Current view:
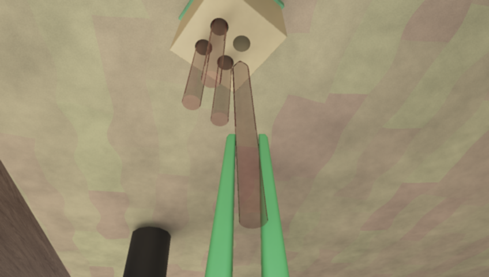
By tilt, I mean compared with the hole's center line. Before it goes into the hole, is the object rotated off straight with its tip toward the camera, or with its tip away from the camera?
It's rotated with its tip away from the camera.

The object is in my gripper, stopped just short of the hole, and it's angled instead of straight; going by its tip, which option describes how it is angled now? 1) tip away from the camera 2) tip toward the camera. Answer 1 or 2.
1

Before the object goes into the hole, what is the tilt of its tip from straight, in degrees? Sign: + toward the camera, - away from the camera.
-1.7°

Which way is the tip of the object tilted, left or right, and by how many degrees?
Left, 3.3 degrees

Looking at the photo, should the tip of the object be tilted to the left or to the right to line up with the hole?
To the right.

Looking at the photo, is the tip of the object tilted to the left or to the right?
To the left.
